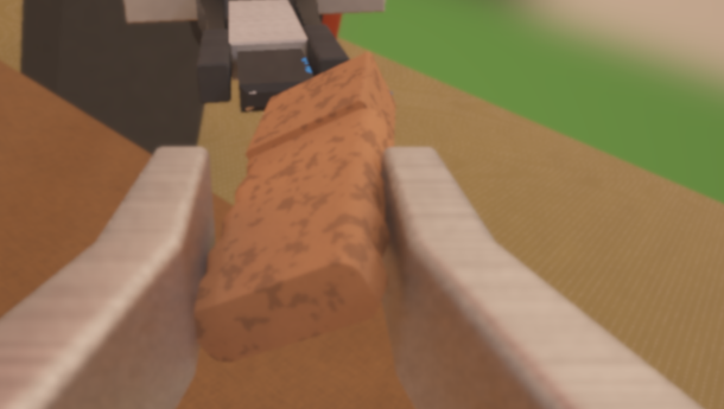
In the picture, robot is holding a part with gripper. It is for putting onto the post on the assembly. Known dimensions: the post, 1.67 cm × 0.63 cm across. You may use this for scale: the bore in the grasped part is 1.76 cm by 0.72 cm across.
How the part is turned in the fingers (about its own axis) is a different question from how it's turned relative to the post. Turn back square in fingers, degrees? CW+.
+29.2°

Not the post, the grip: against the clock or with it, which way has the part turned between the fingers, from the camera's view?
against

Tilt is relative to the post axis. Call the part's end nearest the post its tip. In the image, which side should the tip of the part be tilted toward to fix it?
Left

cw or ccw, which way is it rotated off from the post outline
ccw

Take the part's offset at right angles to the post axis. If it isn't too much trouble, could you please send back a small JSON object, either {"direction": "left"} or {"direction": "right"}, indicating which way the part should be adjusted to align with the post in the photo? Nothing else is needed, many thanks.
{"direction": "left"}

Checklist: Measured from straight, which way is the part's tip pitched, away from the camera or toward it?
The tip is pitched 1.7° toward the camera.

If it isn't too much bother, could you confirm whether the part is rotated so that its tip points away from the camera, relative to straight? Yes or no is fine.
No
